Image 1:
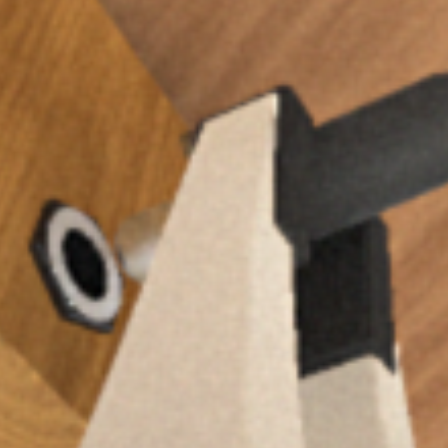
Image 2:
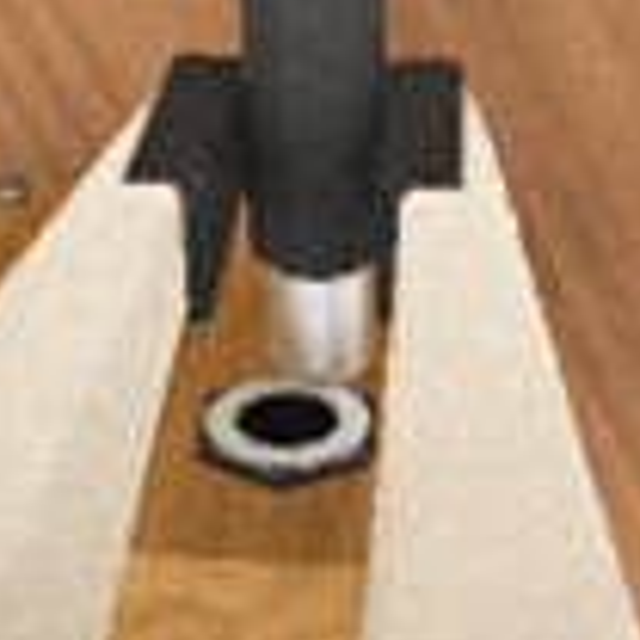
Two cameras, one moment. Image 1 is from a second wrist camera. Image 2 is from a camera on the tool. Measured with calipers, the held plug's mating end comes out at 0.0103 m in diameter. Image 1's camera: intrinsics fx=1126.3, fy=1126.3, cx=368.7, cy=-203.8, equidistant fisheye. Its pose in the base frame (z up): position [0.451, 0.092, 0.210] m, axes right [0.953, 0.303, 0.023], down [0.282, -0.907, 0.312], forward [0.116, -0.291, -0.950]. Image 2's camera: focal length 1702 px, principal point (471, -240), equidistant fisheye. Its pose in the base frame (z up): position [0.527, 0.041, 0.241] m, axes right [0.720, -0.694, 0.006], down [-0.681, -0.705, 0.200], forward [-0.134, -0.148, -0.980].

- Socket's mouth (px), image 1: (85, 264)
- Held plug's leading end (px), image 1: (131, 256)
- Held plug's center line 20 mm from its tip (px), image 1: (257, 206)
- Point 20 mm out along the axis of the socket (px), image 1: (211, 215)
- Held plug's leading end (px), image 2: (322, 365)
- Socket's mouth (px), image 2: (287, 419)
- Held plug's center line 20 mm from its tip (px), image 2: (317, 186)
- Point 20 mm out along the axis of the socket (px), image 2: (280, 244)
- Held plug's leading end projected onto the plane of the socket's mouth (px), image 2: (323, 404)
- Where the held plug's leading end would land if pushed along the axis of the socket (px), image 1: (103, 266)

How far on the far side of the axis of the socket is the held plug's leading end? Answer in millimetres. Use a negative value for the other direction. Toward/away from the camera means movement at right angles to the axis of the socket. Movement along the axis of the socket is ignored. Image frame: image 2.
+2.6

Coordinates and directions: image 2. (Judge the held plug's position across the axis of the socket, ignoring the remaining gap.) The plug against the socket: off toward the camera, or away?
away

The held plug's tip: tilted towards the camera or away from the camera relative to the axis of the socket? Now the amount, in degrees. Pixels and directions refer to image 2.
0°
